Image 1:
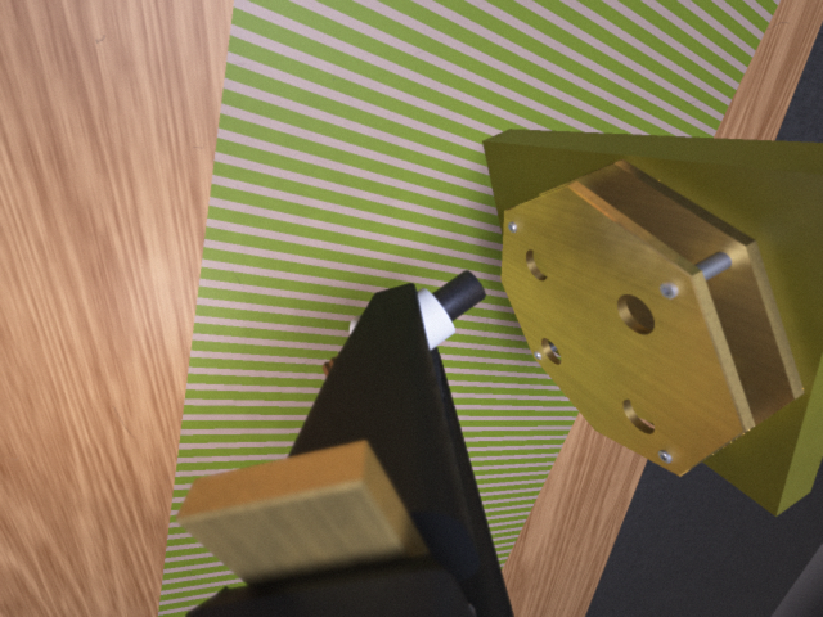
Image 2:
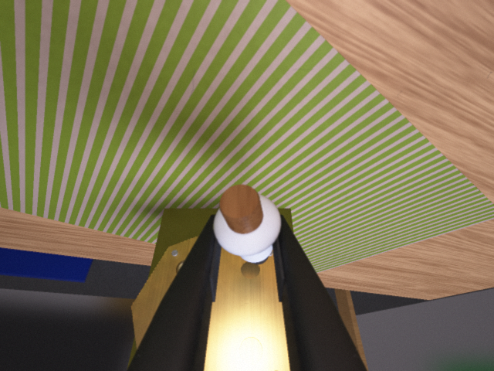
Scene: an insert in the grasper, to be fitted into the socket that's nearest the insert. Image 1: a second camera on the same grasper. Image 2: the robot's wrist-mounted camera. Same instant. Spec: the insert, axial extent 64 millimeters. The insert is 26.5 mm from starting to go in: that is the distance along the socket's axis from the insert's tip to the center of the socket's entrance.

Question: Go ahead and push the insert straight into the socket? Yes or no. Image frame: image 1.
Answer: No. Tilt the insert's tail end 8 degrees up in the image and 4 degrees towards the camera, pivoting on its tip. Shift the insert 4.3 mm down in the image and 1.8 mm away from the camera. Then guide it straight in.
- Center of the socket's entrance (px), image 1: (536, 265)
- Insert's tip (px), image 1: (475, 283)
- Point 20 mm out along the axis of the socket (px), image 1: (493, 287)
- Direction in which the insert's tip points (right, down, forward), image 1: [0.81, -0.57, 0.10]
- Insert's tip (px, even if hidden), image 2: (258, 254)
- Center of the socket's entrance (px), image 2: (250, 268)
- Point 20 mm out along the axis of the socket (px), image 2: (250, 259)
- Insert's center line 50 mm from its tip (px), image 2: (244, 217)
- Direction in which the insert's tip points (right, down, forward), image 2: [0.16, 0.56, 0.81]
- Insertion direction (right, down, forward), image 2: [0.00, 0.59, 0.81]
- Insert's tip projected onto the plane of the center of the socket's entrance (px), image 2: (256, 267)
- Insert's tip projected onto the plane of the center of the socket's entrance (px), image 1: (533, 254)
